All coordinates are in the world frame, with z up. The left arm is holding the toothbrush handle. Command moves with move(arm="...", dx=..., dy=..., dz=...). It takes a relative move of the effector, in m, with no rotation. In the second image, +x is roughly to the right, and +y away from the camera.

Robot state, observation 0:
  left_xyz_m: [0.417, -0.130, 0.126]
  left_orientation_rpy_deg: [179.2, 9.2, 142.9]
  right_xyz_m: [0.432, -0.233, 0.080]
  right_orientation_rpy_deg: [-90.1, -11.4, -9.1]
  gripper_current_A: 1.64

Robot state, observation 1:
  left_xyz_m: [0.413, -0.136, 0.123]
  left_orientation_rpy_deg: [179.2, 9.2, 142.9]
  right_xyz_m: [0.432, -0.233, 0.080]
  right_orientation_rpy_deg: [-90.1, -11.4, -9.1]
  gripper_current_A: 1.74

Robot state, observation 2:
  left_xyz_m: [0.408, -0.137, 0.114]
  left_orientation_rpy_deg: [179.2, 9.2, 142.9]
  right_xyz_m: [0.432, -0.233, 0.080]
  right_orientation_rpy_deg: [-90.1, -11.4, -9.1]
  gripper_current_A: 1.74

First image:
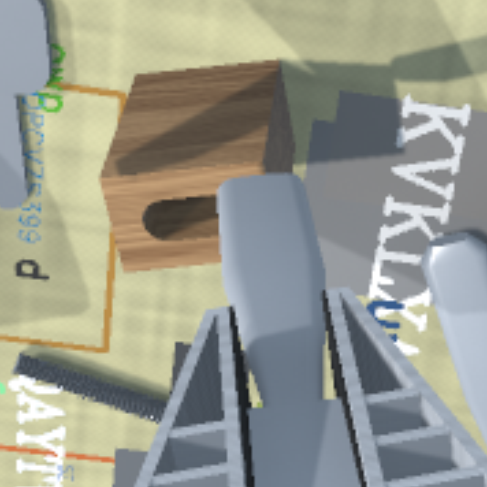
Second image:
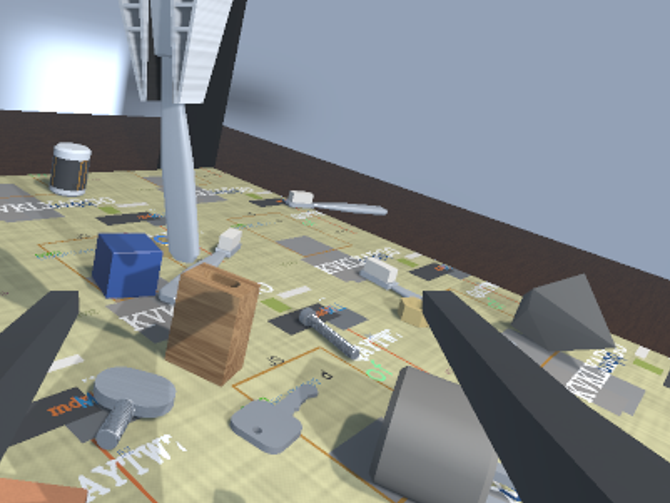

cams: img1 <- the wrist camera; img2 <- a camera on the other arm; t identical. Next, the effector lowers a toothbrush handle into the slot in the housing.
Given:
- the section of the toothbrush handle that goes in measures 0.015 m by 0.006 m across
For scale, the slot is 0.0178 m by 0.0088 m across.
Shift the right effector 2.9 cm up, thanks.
move(arm="right", dx=0.000, dy=0.000, dz=0.029)
